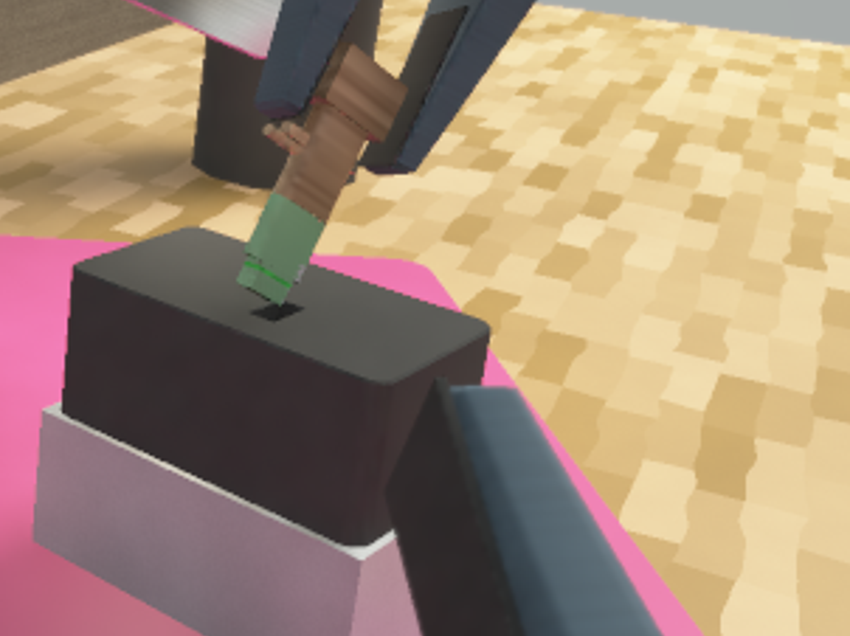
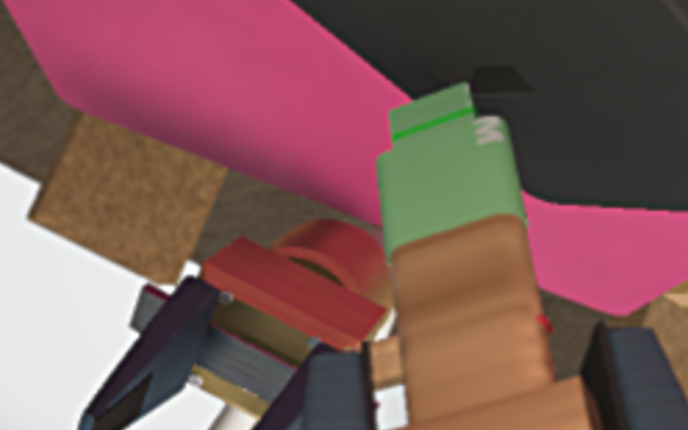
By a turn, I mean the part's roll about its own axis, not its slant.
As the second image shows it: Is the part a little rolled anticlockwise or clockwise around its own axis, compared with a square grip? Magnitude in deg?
anticlockwise, 24.6°
